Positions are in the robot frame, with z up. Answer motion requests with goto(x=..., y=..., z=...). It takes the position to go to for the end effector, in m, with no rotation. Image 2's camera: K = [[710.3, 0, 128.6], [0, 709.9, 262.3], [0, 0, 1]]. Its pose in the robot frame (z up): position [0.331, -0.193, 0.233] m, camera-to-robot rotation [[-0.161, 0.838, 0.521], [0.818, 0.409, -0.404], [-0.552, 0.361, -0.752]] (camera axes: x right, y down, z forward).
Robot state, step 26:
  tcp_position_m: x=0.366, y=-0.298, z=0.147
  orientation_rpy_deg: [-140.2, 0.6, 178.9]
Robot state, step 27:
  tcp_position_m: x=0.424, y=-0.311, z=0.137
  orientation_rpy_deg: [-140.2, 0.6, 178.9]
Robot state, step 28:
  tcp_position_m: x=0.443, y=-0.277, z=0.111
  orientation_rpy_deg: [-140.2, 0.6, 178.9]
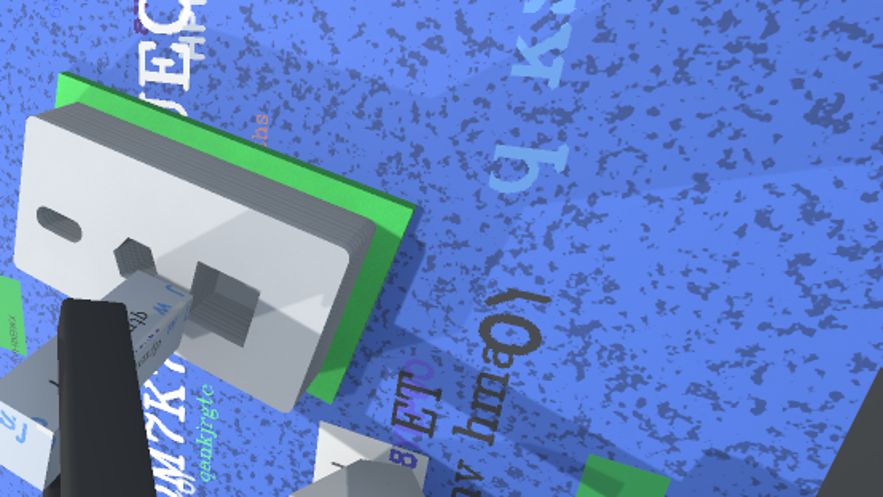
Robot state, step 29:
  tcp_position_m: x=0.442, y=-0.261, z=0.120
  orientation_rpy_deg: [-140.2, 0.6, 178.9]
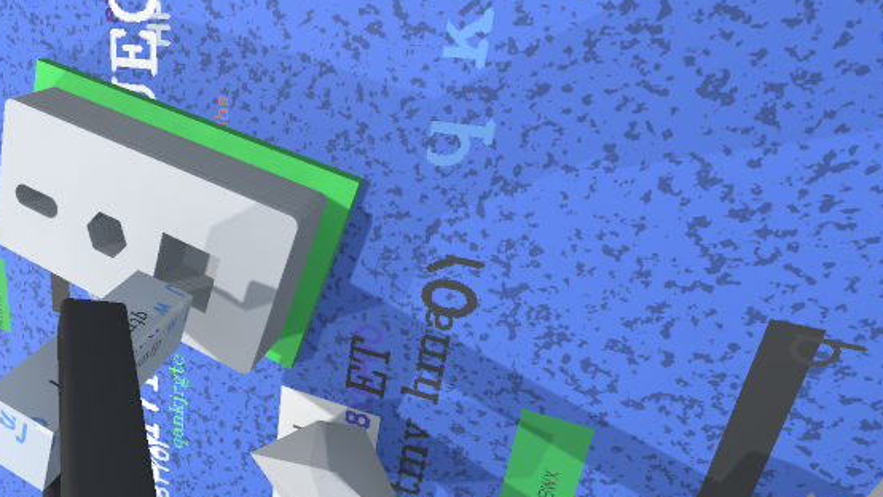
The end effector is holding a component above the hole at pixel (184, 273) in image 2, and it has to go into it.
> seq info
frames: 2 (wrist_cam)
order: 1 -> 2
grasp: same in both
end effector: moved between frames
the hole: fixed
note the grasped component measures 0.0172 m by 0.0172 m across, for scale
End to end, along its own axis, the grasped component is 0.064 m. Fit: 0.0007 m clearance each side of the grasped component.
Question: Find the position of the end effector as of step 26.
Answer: x=0.366, y=-0.298, z=0.147
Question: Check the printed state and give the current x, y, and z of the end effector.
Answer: x=0.442, y=-0.261, z=0.120
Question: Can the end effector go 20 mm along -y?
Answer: goto(x=0.442, y=-0.281, z=0.120)
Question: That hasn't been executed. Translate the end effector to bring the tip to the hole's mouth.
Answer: goto(x=0.436, y=-0.261, z=0.108)
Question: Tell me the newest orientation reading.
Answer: [-140.2, 0.6, 178.9]
